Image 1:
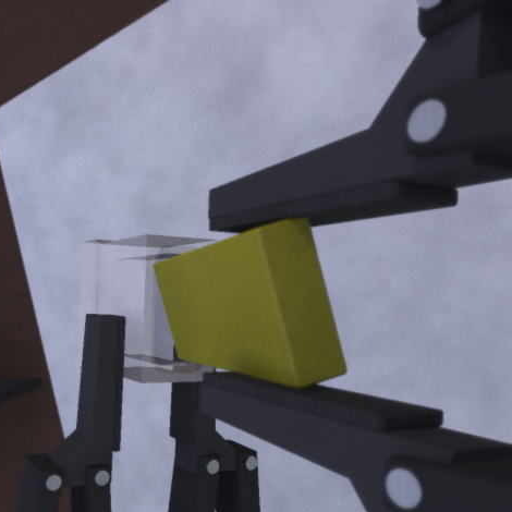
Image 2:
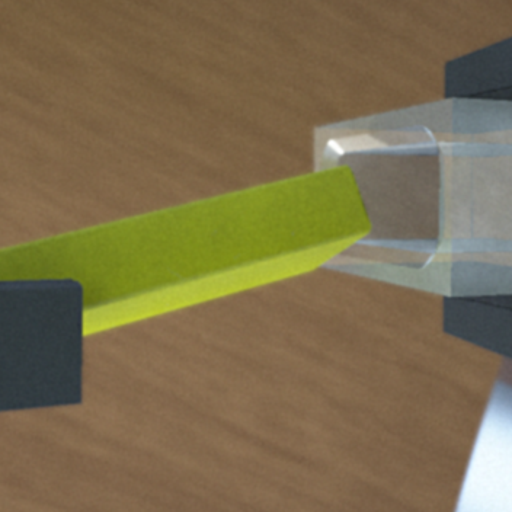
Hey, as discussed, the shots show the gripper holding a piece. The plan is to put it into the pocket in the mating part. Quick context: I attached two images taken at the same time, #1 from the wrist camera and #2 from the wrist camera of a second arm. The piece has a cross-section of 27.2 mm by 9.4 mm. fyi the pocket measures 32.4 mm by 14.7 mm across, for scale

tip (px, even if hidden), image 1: (181, 307)
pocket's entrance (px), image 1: (181, 310)
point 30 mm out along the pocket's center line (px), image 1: (249, 314)
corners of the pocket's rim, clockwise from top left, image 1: (160, 251), (205, 254), (200, 365), (156, 366)
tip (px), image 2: (330, 222)
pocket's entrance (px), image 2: (370, 196)
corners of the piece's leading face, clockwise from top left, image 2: (297, 218), (351, 166), (372, 227), (313, 267)
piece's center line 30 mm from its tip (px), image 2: (128, 276)
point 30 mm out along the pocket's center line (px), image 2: (169, 195)
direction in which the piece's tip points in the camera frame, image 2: [0.93, -0.23, 0.28]
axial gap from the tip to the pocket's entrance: 6.0 mm
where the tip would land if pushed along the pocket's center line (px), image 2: (367, 222)
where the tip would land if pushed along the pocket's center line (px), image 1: (169, 306)

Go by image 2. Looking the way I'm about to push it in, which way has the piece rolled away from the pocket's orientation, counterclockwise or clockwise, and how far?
Counterclockwise, 17°.

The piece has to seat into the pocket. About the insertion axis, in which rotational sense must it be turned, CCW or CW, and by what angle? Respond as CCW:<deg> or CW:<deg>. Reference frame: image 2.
CW:17

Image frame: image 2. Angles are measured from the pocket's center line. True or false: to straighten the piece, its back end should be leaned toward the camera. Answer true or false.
true

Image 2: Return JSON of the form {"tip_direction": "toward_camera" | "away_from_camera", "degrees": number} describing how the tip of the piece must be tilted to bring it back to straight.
{"tip_direction": "away_from_camera", "degrees": 2}

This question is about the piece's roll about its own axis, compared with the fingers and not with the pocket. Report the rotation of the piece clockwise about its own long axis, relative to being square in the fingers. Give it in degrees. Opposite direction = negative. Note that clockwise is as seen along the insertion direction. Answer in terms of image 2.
-17

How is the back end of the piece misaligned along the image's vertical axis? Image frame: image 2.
Tilted down

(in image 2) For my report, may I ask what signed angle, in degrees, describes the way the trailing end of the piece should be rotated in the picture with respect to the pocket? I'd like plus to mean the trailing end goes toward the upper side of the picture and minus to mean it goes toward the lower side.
+14°

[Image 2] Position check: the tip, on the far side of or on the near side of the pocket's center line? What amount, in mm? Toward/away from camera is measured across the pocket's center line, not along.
far side, 1.0 mm

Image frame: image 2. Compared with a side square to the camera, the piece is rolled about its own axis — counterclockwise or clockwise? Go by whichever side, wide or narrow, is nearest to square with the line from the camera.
counterclockwise
